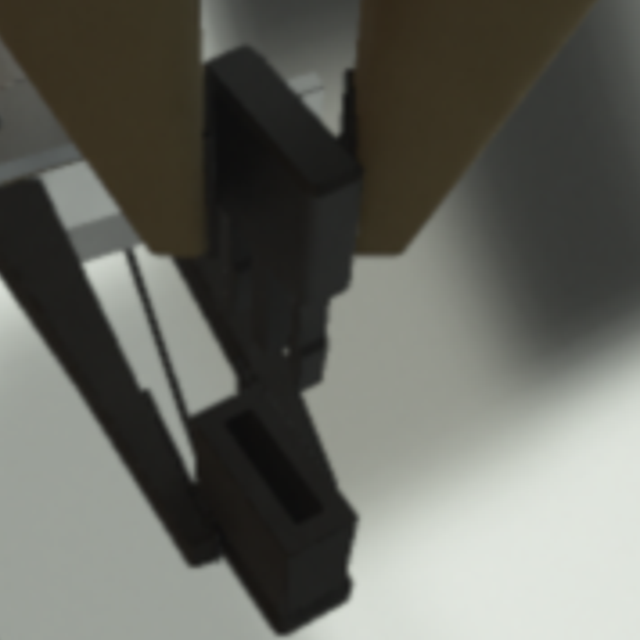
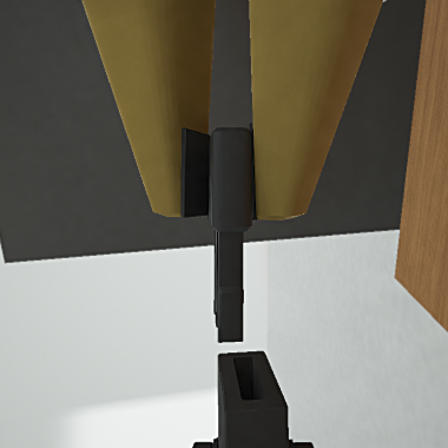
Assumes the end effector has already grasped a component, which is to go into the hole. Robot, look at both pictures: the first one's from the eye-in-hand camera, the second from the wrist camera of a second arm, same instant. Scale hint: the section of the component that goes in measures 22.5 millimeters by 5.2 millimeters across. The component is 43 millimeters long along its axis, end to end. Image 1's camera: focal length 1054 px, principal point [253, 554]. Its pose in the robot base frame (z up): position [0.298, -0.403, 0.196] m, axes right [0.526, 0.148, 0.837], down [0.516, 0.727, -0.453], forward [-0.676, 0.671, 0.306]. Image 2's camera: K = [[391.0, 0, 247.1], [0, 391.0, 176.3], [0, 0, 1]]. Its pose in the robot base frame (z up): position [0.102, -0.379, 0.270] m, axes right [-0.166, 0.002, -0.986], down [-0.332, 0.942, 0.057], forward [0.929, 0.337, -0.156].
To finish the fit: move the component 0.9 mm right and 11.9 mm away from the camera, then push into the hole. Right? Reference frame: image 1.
Not yet. That move goes the wrong way. Move the component 0.9 mm right and 11.9 mm toward the camera. Then guide it straight in.
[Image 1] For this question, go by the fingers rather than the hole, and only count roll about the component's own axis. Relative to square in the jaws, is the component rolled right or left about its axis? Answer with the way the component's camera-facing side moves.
Right
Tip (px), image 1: [273, 342]
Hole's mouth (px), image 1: [273, 465]
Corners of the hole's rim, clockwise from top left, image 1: [221, 422], [251, 407], [326, 510], [296, 526]
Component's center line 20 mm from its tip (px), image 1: [276, 250]
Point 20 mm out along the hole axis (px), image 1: [277, 392]
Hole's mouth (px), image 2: [247, 376]
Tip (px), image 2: [226, 325]
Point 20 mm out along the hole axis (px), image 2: [247, 295]
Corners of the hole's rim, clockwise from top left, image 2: [232, 357], [252, 356], [267, 398], [241, 400]
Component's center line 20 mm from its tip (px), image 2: [227, 236]
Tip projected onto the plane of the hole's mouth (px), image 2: [227, 399]
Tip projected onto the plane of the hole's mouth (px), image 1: [270, 404]
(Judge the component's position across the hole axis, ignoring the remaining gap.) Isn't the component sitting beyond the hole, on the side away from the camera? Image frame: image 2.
No
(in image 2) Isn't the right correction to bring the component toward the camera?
No
